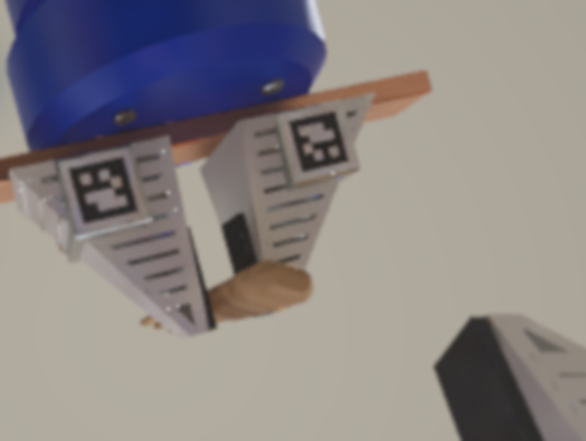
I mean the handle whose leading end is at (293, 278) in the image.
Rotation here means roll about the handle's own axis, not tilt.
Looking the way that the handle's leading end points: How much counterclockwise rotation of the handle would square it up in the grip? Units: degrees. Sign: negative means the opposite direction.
-29
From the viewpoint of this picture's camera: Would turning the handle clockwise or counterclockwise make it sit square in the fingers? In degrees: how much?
Counterclockwise, 29°
